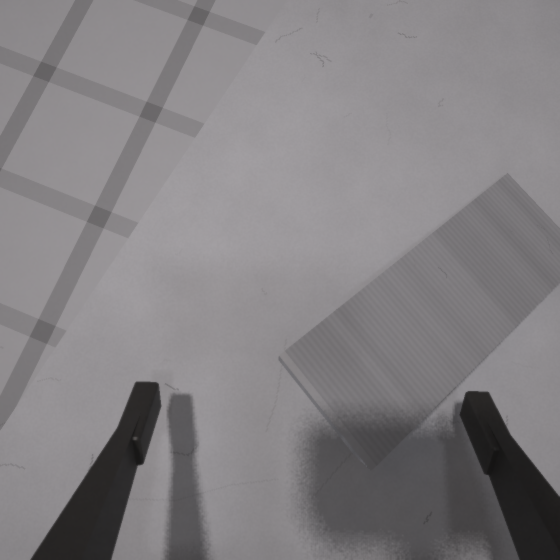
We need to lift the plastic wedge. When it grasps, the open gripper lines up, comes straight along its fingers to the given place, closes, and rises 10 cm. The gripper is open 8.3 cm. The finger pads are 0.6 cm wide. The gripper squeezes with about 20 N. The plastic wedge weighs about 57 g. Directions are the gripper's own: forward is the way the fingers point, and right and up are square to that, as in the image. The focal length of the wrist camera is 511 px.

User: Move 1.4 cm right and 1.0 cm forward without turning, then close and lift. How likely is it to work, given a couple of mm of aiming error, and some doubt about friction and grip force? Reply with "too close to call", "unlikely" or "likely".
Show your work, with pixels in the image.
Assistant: Open fingertips: [214, 372] and [498, 380]
Their height above the table: 1.7 cm
Way in: clear.
The fingers overlap it by 1.8 cm from their tips.
They meet a corner or a slope.
That's too steep for friction to hold.
Answer: unlikely

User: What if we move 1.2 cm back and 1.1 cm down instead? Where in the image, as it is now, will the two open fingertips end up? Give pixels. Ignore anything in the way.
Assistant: [154, 456] and [467, 465]
